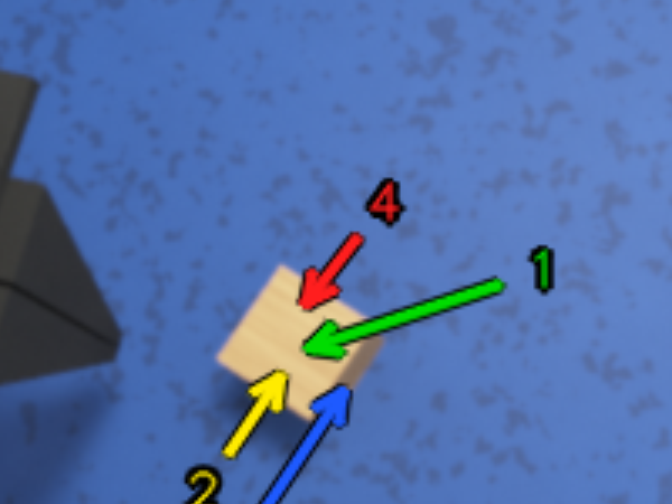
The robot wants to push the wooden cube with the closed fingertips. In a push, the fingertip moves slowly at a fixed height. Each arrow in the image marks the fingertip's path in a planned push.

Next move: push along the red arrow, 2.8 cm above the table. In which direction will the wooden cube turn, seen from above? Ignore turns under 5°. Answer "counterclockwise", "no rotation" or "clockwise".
counterclockwise

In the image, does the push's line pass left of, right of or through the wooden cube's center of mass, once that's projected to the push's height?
Left of it

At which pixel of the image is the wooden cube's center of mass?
(305, 349)

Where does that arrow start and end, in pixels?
From (356, 238) to (306, 302)
